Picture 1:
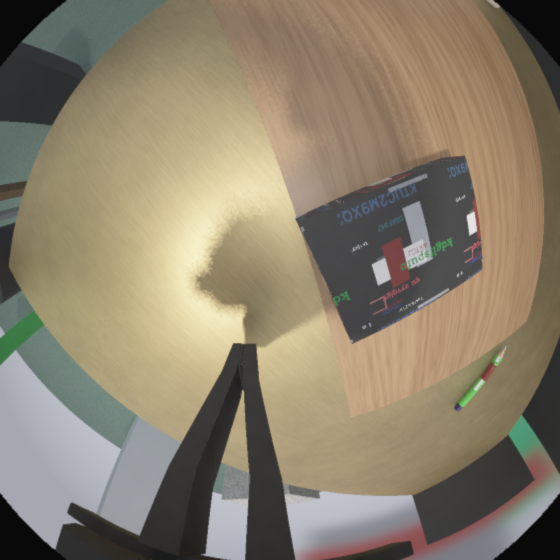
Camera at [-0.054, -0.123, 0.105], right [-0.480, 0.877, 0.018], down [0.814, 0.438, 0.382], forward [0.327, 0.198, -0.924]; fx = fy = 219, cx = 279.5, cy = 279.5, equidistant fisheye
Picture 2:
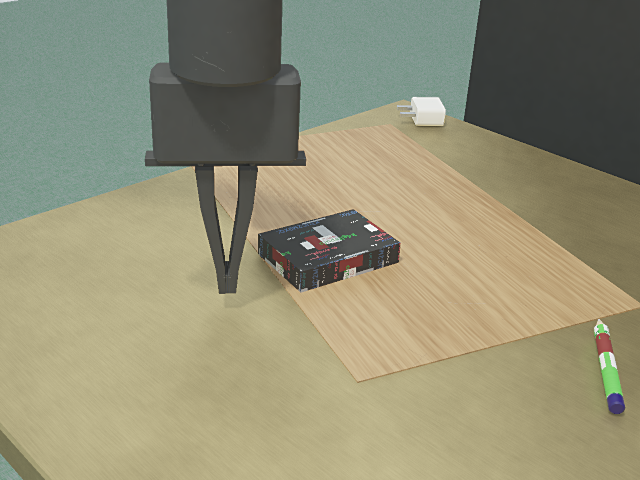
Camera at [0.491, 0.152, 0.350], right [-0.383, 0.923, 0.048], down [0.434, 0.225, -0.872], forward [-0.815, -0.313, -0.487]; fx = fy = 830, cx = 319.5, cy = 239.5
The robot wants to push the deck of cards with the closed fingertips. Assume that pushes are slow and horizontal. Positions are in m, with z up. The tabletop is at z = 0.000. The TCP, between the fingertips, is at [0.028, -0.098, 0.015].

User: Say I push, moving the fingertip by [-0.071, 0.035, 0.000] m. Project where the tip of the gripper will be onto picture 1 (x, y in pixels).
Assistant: [374, 281]

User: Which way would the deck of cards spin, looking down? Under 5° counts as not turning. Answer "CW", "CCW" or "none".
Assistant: none

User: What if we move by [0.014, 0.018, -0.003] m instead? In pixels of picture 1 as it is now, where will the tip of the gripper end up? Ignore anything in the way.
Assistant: [264, 378]

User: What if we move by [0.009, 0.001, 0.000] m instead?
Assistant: [241, 367]

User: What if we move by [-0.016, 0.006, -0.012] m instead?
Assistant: [269, 330]

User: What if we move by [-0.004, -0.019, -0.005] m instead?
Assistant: [218, 334]
